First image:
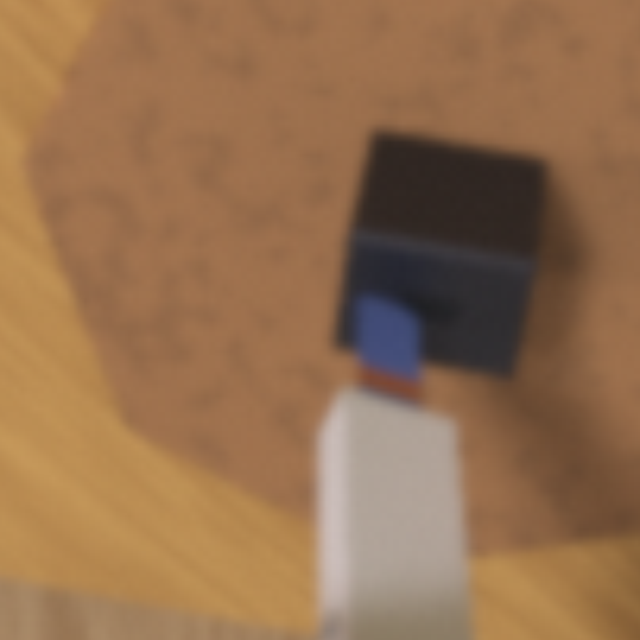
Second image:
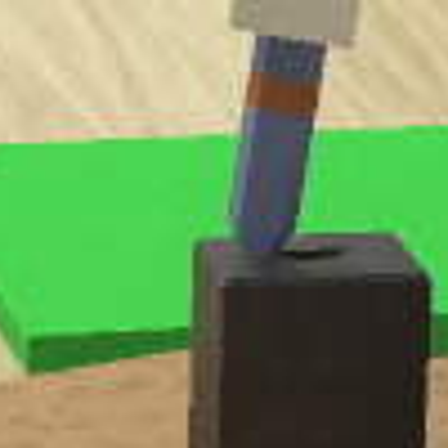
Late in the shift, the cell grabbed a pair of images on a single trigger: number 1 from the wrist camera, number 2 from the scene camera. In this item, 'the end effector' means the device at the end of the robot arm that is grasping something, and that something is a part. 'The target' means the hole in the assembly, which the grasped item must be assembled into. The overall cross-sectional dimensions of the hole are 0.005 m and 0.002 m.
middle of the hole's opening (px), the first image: (432, 310)
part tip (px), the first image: (381, 306)
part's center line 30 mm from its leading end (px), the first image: (395, 607)
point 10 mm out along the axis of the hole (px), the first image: (418, 397)
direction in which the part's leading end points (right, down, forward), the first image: [-0.13, -0.54, 0.83]
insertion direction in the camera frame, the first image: [0.00, -0.53, 0.85]
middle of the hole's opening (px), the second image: (311, 254)
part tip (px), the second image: (256, 251)
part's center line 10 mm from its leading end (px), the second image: (282, 91)
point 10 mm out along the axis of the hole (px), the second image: (316, 93)
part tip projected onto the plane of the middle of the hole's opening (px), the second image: (256, 256)
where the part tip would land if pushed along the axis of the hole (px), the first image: (381, 303)

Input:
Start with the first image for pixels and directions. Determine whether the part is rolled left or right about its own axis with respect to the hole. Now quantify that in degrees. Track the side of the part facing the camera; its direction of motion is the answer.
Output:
Can't tell exactly from this view: probably between 4° left and 24° right. I'd look again from closer, or from another side.

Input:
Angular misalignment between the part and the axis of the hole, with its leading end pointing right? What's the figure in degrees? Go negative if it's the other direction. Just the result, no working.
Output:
-8

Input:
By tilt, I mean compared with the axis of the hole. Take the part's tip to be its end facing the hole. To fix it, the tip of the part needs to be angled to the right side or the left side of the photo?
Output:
It needs to be angled to the right side.

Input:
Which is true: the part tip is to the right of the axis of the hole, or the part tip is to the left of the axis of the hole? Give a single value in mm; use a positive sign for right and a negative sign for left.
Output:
-4

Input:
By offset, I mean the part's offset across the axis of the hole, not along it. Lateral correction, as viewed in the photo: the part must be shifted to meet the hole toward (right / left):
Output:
Right

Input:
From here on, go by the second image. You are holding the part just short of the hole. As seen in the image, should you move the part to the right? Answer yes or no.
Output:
Yes

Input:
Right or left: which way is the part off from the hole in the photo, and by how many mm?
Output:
Left, 3 mm
